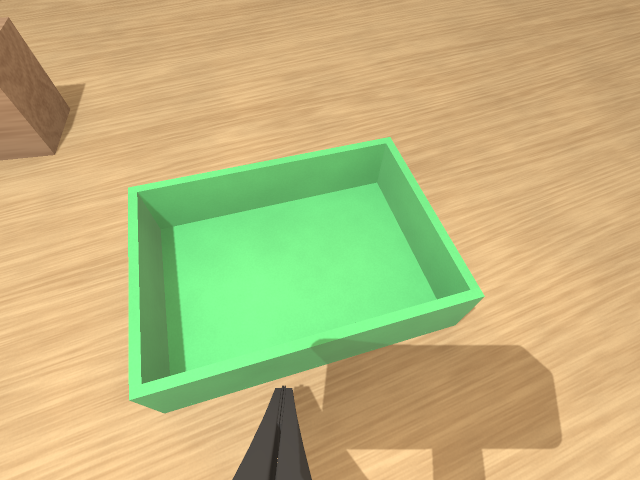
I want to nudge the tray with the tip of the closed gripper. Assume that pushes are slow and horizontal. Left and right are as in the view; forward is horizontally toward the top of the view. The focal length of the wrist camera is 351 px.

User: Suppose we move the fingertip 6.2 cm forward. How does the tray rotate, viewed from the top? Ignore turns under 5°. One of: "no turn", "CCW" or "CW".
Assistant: no turn
